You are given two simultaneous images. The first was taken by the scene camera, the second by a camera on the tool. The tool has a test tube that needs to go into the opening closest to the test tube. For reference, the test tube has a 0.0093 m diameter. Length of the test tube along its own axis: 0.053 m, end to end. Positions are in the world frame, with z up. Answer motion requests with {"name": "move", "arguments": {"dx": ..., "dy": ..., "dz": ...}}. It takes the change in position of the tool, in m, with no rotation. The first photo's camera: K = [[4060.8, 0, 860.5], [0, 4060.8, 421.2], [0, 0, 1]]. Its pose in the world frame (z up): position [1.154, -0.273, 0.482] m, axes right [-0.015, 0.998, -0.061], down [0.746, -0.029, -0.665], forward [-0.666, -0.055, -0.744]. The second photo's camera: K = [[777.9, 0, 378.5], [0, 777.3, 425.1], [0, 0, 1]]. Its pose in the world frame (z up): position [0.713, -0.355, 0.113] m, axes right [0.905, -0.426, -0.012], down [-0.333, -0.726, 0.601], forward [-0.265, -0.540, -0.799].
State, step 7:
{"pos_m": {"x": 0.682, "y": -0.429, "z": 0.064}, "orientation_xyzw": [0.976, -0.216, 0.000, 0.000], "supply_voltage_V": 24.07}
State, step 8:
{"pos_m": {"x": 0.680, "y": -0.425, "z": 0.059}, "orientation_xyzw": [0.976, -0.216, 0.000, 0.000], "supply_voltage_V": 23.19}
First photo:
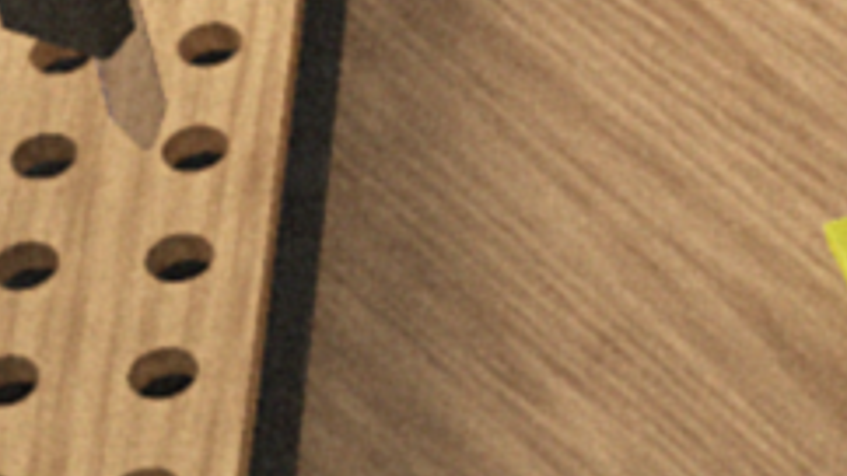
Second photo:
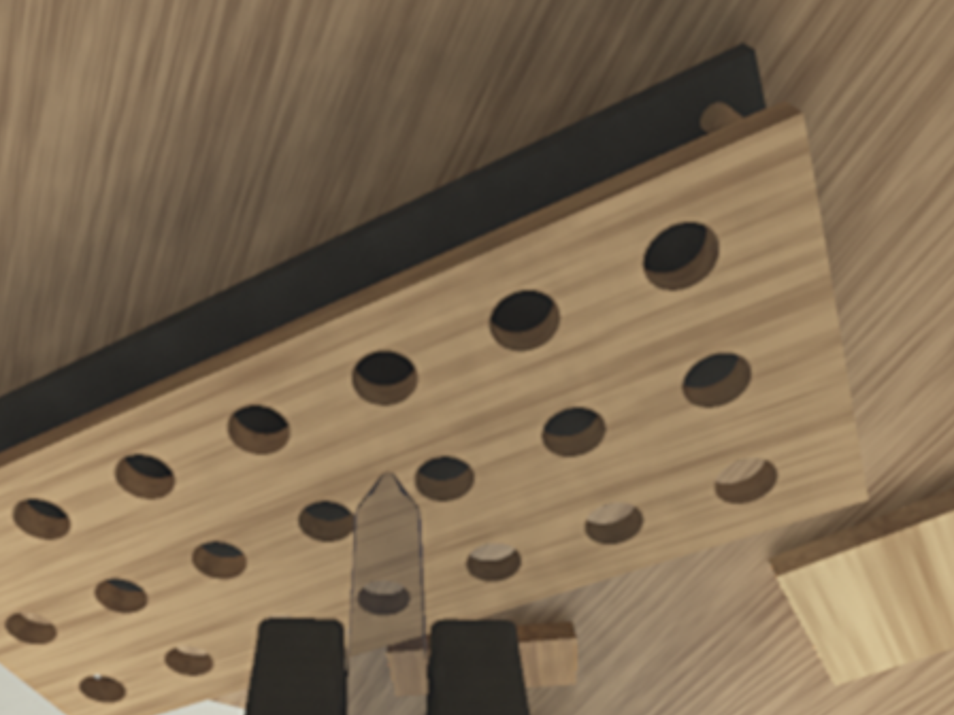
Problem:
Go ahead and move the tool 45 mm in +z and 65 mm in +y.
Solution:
{"name": "move", "arguments": {"dx": 0.000, "dy": 0.065, "dz": 0.045}}
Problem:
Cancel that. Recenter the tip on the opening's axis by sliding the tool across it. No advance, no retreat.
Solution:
{"name": "move", "arguments": {"dx": -0.001, "dy": 0.000, "dz": 0.000}}
